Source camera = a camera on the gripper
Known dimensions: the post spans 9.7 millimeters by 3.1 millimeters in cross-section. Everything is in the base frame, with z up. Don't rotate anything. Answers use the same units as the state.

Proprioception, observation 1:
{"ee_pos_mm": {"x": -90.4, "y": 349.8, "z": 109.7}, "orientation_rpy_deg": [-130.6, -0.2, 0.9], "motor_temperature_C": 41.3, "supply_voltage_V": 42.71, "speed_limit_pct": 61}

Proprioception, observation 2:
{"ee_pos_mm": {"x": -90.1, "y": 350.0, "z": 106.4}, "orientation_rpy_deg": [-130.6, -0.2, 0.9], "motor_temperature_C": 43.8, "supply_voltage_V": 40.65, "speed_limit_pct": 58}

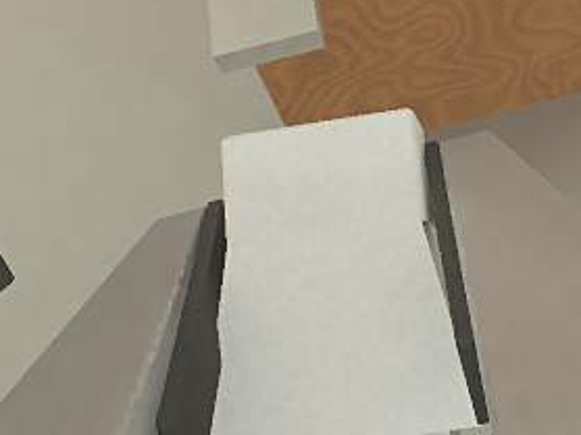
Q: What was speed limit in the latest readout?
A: 58%
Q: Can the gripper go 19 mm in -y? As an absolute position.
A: {"x": -90.1, "y": 331.0, "z": 106.4}
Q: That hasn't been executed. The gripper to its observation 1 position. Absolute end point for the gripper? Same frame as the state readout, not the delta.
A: {"x": -90.4, "y": 349.8, "z": 109.7}
